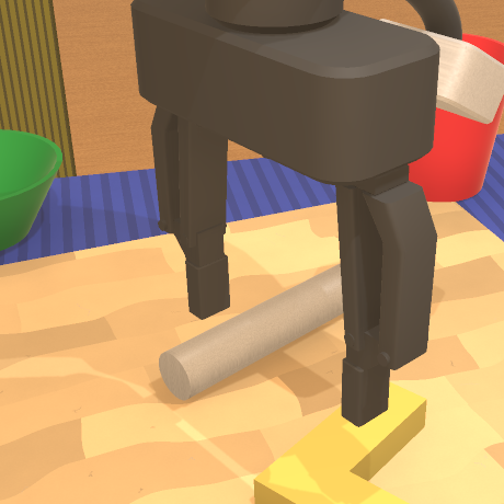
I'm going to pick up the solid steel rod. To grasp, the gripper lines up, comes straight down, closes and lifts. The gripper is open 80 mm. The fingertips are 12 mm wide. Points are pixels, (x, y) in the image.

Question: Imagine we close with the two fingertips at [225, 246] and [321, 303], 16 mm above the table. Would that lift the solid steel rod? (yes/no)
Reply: no
